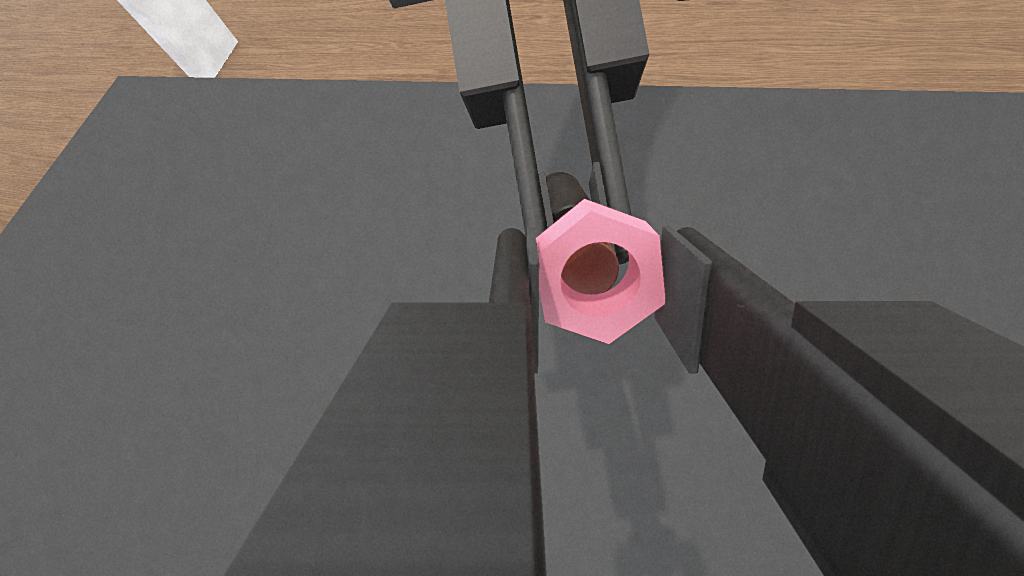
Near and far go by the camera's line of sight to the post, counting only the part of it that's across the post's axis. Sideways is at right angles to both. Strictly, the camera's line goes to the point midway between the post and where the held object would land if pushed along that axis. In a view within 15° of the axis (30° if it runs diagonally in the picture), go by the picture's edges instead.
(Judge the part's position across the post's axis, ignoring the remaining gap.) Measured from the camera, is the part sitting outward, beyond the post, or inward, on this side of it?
Inward
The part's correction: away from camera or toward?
Away from the camera.
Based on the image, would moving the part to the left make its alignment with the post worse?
No
